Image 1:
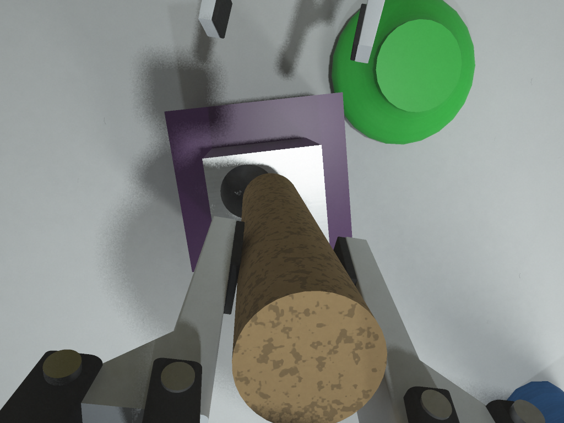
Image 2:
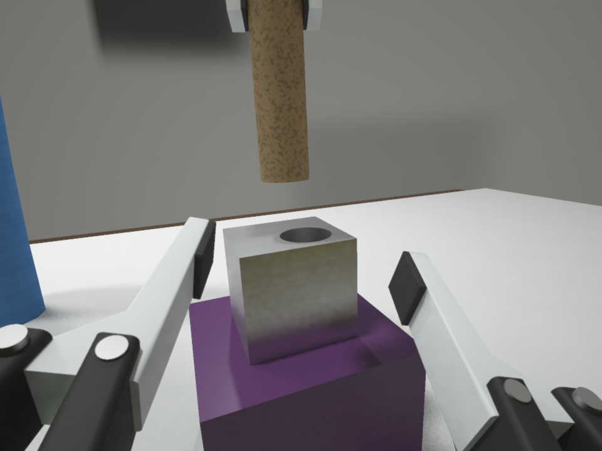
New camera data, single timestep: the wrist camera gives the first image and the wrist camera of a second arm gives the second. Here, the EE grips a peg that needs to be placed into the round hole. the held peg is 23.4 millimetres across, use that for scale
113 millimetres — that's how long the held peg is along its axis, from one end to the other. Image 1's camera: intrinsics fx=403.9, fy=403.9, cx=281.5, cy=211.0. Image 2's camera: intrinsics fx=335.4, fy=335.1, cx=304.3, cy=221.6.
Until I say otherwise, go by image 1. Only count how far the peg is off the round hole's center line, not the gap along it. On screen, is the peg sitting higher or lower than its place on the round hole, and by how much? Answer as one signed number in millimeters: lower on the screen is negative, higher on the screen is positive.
+1.9 mm
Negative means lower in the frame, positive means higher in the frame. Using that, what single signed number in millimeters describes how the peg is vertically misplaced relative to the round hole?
+1.9 mm
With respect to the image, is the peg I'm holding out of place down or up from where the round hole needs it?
up
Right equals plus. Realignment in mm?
-9.5 mm
